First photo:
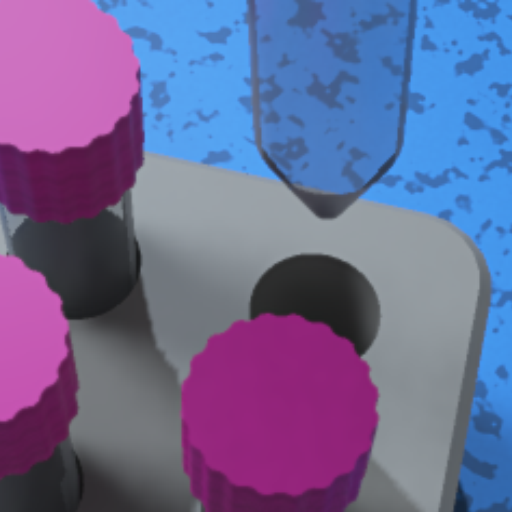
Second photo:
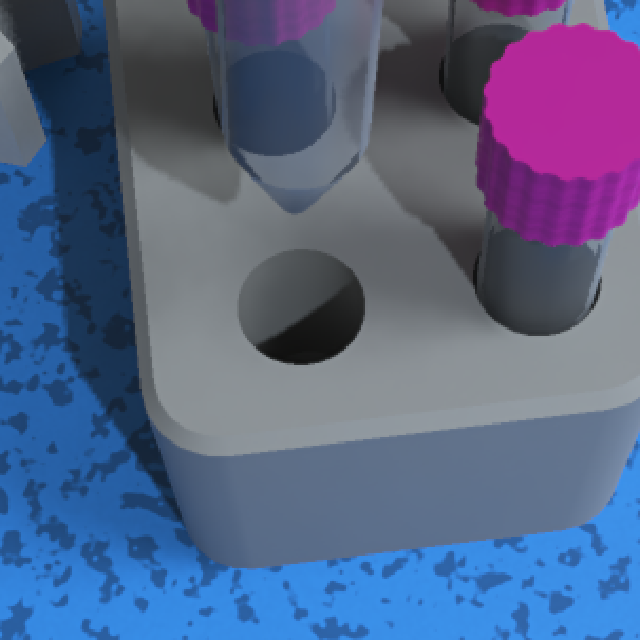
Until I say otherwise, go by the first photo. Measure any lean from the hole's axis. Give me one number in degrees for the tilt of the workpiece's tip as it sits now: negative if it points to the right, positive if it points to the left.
-4°
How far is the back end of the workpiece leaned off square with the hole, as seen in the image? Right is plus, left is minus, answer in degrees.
-4°
